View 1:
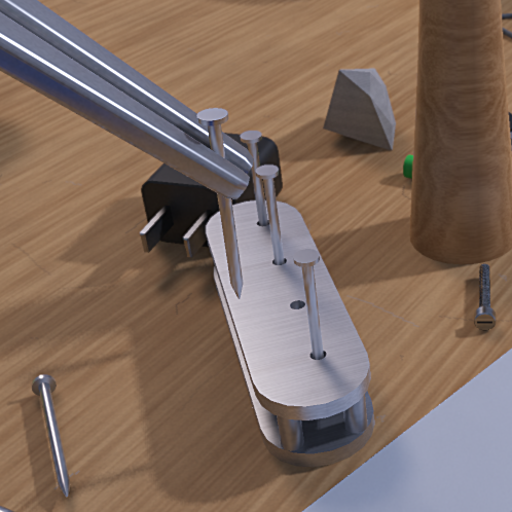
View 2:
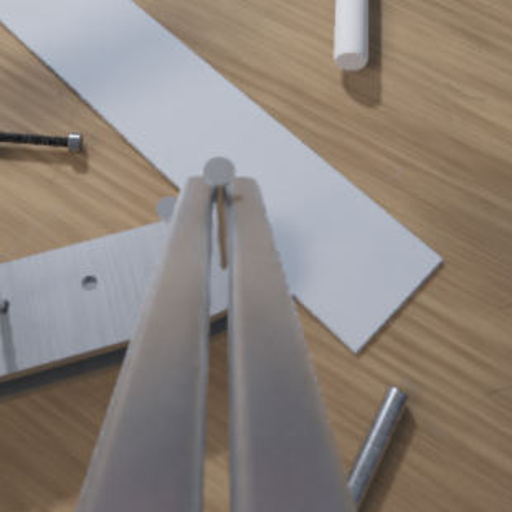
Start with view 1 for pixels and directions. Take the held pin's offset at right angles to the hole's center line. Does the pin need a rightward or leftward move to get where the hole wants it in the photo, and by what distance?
Rightward, 12 mm
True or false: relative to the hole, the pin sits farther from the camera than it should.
False
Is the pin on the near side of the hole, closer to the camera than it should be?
Yes
